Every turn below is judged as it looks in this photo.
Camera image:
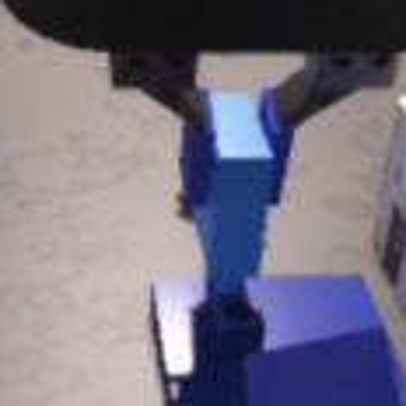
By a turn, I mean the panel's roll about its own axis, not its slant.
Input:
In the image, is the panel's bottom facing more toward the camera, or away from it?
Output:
Away
